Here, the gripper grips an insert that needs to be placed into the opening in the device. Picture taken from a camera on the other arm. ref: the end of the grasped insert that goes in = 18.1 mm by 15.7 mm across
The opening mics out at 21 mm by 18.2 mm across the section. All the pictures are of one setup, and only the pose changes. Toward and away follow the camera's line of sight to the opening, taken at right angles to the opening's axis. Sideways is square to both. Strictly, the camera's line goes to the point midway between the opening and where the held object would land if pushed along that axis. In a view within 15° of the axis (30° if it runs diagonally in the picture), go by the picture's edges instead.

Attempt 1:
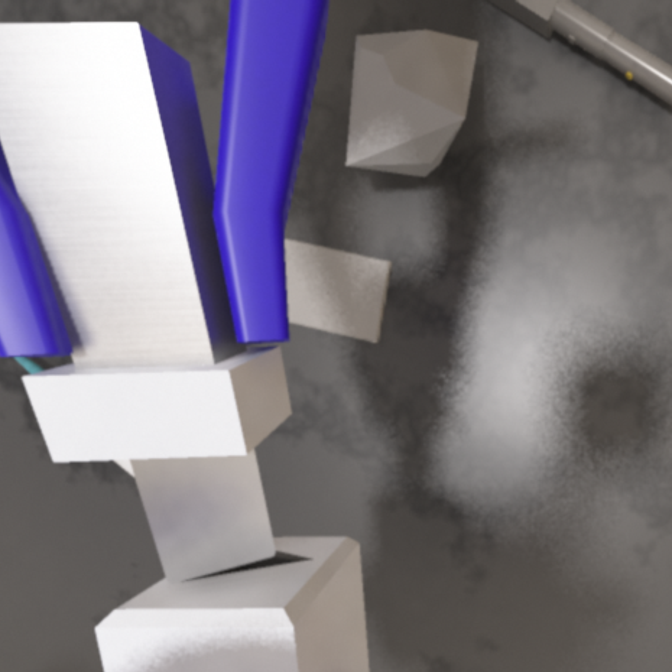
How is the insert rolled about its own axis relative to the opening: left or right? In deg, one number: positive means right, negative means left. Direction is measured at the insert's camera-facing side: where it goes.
3
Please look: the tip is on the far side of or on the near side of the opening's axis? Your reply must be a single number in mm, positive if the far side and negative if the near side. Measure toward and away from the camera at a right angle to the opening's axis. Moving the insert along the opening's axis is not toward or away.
-6.4
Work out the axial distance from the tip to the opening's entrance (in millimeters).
3.0 mm

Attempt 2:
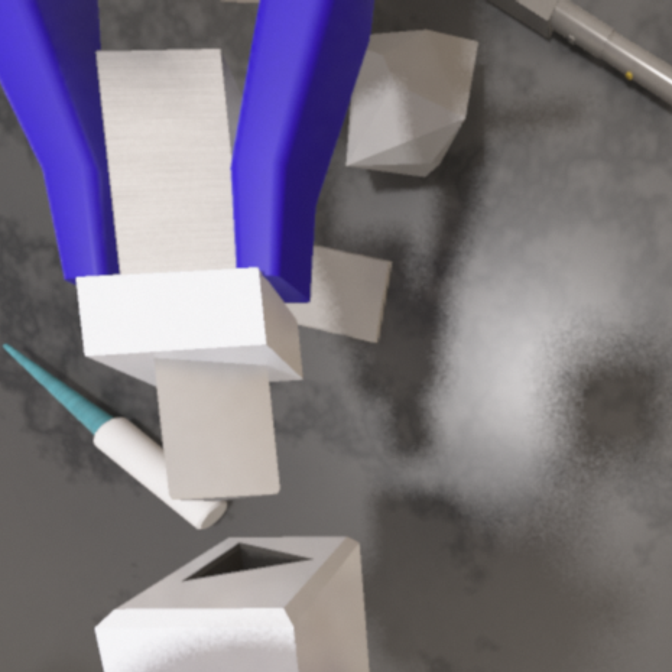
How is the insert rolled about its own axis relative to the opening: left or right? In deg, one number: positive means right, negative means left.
7
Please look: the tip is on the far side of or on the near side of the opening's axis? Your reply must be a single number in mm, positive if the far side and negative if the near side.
-5.1
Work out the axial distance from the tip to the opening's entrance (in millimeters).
14.1 mm
